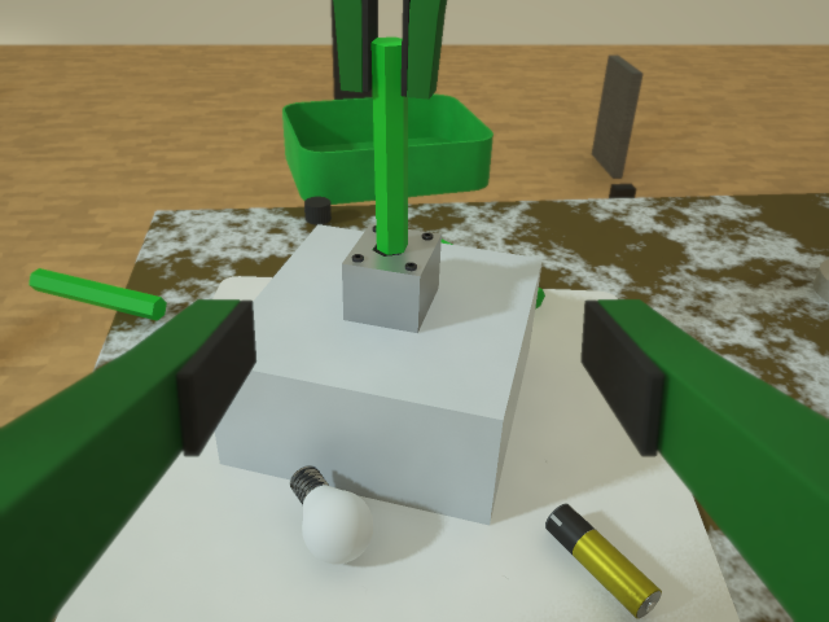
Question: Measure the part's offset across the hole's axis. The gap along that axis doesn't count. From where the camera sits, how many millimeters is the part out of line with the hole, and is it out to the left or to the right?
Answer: 1.6 mm, to the right
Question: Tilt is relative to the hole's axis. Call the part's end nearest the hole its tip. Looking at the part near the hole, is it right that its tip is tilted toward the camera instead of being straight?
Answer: No
